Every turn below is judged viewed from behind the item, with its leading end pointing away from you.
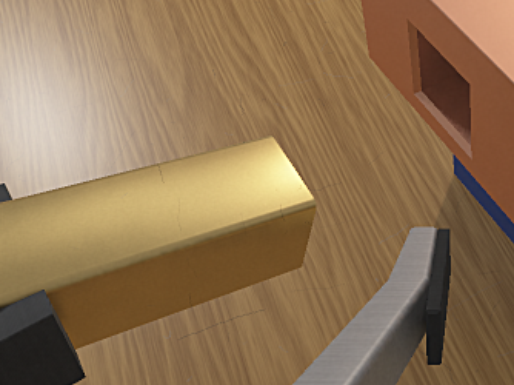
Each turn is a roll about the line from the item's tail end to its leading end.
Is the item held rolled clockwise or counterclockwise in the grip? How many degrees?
Clockwise, 11 degrees
